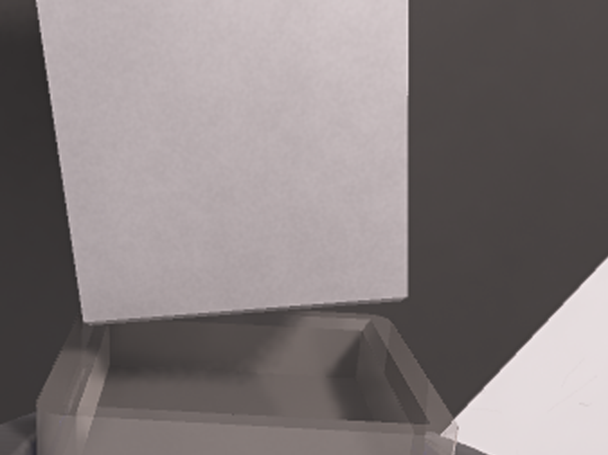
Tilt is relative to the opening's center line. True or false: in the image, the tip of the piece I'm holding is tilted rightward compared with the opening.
True
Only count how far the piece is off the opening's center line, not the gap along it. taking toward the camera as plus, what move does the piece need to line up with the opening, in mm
+9 mm
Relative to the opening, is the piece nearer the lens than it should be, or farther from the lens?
Farther
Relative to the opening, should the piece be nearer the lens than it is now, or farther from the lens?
Nearer
